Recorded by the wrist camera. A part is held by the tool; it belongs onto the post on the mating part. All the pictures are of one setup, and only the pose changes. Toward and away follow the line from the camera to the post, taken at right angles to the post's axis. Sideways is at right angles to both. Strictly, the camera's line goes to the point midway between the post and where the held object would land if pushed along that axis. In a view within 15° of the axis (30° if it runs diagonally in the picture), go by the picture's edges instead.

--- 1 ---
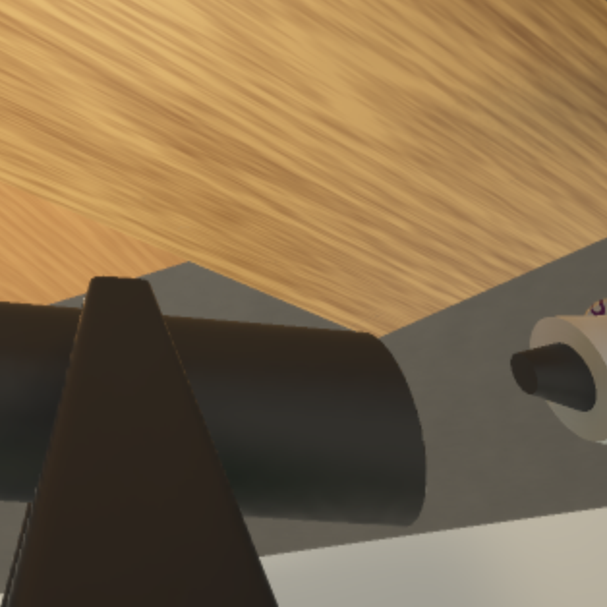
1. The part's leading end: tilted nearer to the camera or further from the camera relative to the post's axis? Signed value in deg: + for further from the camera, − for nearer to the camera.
-1
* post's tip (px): (523, 373)
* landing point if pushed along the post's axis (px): (535, 430)

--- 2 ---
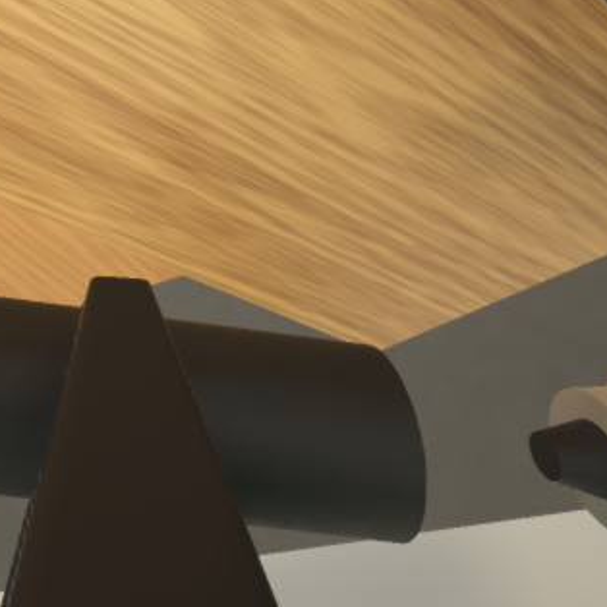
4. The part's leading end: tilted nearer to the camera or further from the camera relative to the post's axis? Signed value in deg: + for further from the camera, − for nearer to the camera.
-1
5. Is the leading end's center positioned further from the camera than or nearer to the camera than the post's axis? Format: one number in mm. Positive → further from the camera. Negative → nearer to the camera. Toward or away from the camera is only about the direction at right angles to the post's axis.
6.2
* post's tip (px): (544, 456)
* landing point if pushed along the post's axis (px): (507, 442)

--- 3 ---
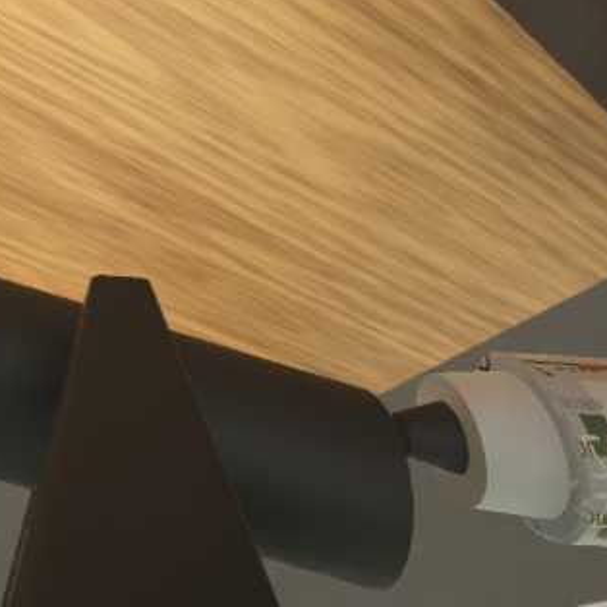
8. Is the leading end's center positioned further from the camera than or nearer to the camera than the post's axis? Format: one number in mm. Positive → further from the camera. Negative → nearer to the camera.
0.0
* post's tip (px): (400, 434)
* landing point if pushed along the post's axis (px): (412, 482)

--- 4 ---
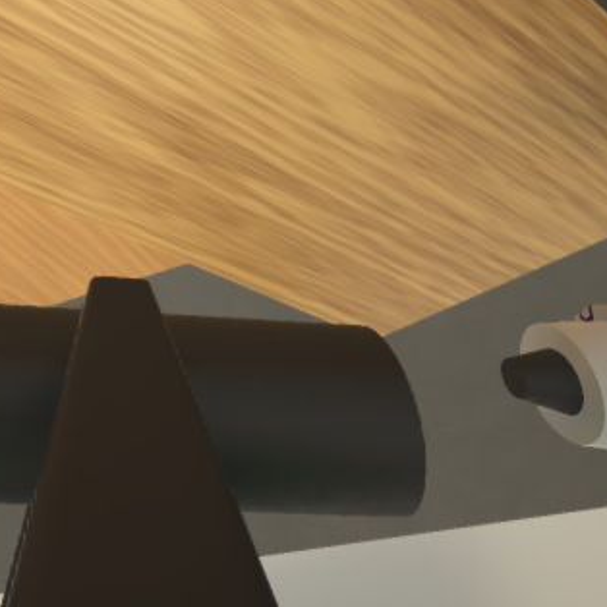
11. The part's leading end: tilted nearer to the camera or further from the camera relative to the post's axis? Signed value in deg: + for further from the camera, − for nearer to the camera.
-1
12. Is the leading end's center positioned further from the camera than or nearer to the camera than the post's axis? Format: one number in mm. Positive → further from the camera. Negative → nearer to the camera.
-2.0
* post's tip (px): (513, 378)
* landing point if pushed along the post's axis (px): (537, 422)
